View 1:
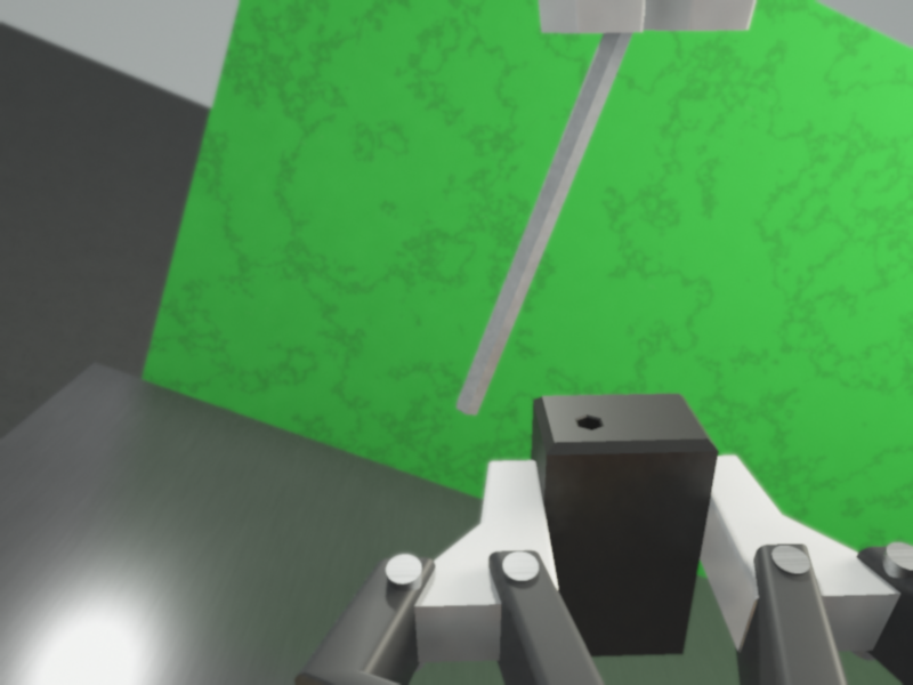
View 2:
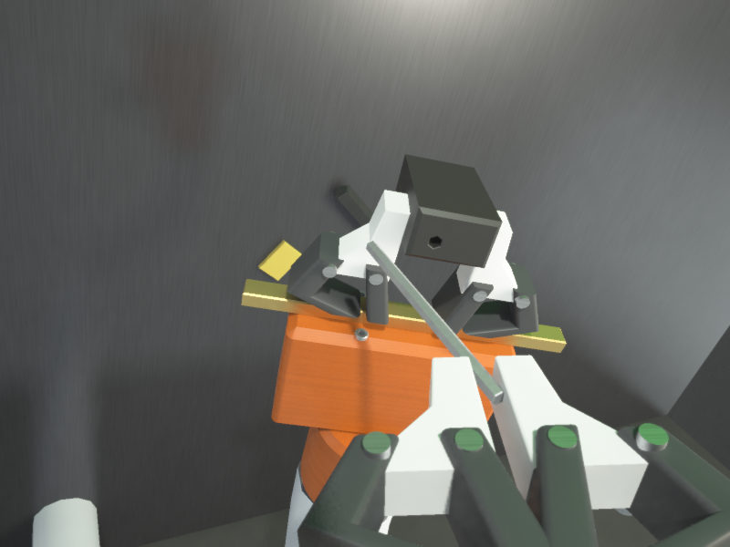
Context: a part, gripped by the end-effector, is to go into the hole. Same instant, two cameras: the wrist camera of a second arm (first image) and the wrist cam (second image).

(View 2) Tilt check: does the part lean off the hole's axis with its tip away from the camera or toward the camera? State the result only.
Toward
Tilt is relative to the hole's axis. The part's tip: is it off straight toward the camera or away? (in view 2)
Toward, by 5°.
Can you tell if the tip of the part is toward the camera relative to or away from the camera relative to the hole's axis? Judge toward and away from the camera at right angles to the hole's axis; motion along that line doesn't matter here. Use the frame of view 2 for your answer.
Toward
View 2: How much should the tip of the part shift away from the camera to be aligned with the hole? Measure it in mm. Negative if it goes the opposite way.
5.3
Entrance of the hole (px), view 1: (589, 422)
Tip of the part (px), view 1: (466, 409)
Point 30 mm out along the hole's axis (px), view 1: (604, 228)
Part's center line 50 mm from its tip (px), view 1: (607, 58)
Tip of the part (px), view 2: (371, 245)
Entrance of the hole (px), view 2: (435, 242)
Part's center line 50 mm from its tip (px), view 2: (465, 358)
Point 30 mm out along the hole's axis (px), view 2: (452, 303)
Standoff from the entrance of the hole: 4.1 mm
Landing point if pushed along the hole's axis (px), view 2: (370, 238)
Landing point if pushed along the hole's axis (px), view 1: (466, 433)
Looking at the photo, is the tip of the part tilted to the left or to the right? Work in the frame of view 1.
To the left.
